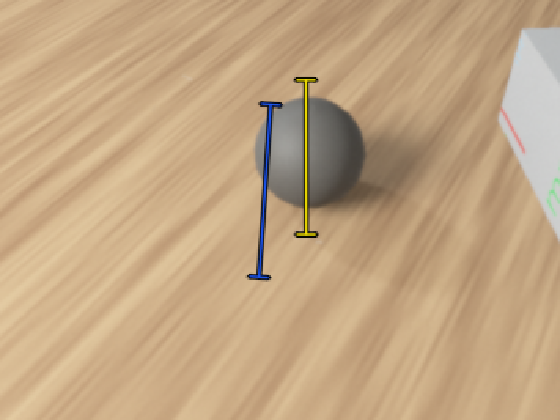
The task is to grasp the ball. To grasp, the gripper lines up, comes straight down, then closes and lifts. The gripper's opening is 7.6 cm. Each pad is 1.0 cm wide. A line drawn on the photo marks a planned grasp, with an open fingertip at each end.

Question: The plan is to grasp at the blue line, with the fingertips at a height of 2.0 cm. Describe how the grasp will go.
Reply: A finger catches its edge, and pushes it aside.
